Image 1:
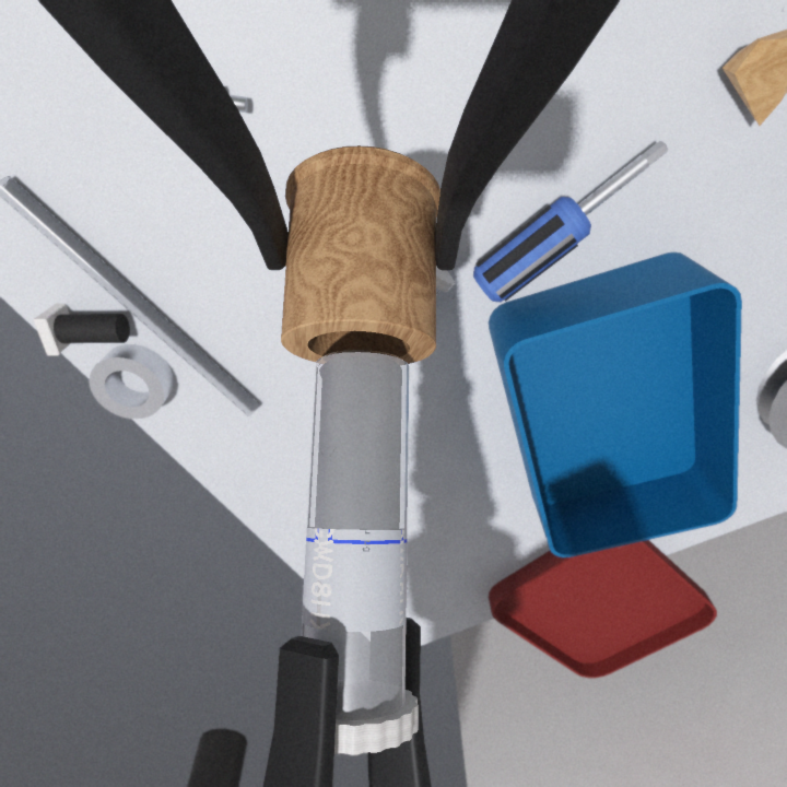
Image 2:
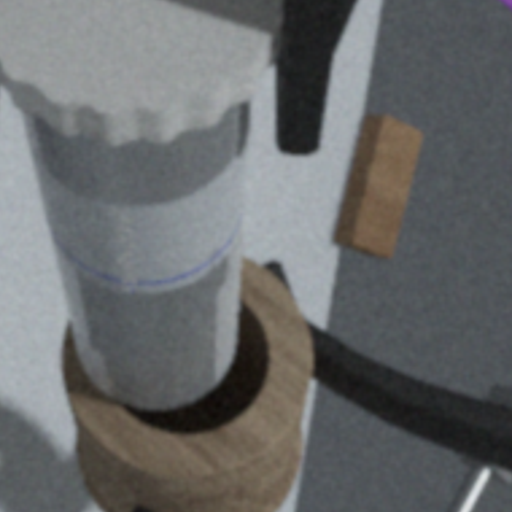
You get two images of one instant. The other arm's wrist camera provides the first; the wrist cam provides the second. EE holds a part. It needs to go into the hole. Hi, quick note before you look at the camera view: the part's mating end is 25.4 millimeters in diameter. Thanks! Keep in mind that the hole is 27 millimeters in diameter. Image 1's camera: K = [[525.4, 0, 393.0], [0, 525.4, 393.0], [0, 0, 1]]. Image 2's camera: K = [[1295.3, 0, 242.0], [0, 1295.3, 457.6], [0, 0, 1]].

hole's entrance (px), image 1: (359, 348)
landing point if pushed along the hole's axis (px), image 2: (157, 343)
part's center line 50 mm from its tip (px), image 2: (143, 177)
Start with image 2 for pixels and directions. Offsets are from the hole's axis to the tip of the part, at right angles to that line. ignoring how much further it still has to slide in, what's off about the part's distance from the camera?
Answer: it's too far
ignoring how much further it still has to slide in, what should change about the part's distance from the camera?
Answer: make it closer
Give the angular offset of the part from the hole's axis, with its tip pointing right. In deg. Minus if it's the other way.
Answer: 0
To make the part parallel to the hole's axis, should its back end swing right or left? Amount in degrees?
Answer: 0°
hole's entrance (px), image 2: (186, 355)
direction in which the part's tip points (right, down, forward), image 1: [0.02, -0.97, 0.22]
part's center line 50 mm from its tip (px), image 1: (356, 553)
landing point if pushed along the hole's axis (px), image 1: (363, 353)
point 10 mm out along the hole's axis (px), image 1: (357, 384)
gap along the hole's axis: 2.5 mm
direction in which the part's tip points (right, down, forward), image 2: [-0.03, 0.30, 0.95]
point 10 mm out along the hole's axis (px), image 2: (185, 331)
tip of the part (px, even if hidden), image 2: (156, 337)
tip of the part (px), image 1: (362, 362)
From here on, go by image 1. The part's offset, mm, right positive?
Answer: 1.1 mm
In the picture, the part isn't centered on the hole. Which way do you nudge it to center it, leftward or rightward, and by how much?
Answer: Leftward, 1.1 mm
